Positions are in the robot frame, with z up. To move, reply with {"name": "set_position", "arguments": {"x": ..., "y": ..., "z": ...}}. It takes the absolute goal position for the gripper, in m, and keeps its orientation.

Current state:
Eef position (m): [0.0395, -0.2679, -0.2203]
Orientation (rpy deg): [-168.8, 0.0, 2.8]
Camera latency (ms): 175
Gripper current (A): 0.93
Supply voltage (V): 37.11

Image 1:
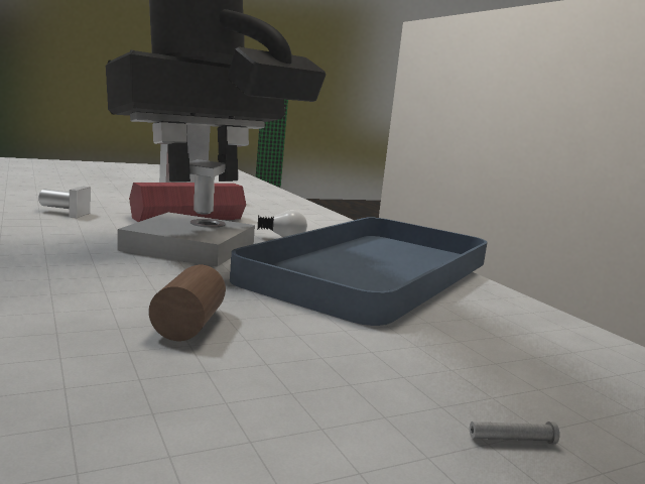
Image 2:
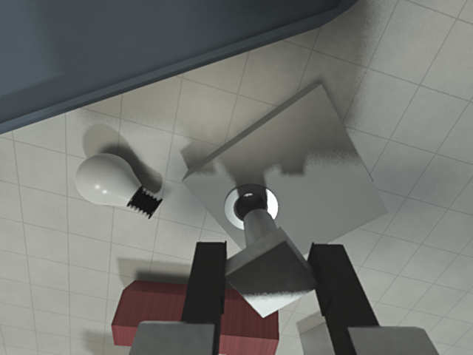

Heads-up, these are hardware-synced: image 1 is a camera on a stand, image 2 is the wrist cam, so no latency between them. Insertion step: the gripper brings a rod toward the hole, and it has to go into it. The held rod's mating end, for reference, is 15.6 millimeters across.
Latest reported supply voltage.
37.11 V
